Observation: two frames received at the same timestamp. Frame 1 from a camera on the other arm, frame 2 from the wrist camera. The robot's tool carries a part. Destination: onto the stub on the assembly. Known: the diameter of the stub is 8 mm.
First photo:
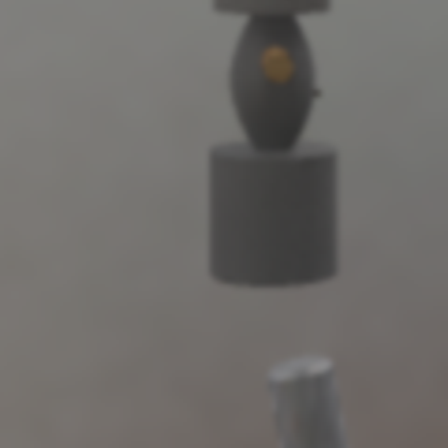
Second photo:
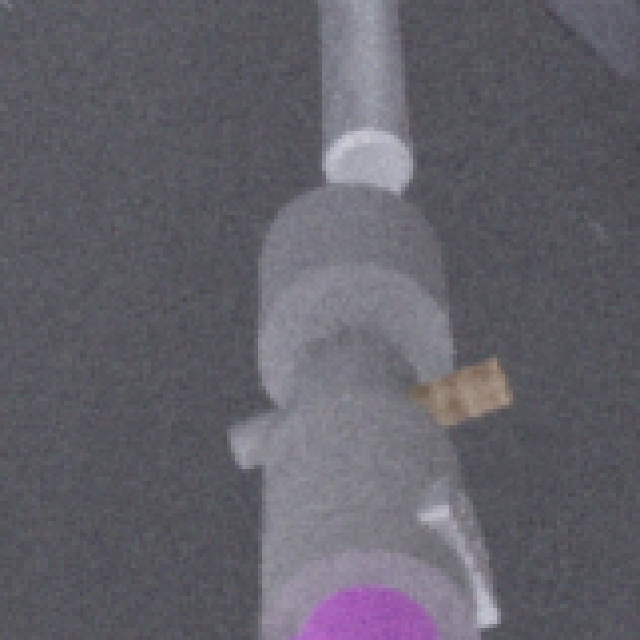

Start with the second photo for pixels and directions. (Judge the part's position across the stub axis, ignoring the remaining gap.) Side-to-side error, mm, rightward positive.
-2.0 mm

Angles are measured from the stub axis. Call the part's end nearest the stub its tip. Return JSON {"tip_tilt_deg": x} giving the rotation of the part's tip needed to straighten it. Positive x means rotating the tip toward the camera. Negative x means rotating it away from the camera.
{"tip_tilt_deg": 10}

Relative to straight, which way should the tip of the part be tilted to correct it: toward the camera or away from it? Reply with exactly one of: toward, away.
toward

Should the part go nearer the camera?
Yes

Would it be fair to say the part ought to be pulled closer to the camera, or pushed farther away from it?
pulled
